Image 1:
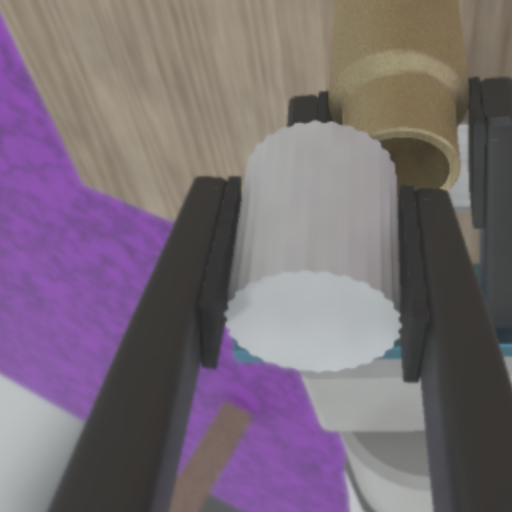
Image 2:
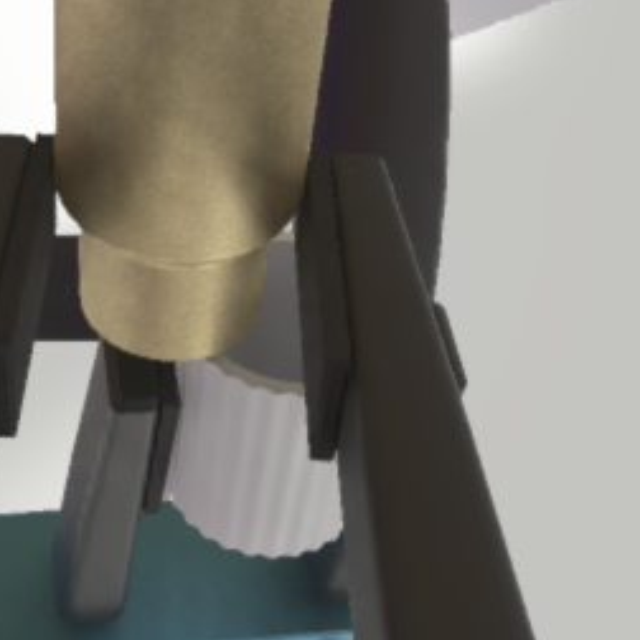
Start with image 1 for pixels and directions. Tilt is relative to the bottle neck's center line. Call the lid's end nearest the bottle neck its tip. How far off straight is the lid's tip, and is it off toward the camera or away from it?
3.2°, away from the camera
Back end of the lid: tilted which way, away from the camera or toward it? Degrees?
Toward the camera, 3.2°
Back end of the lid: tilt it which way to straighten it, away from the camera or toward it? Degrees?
Away from the camera, 3.2°
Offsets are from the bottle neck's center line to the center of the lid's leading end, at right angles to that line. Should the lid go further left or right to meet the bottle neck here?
right
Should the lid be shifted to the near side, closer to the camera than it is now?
Yes
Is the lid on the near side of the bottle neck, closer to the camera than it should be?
No
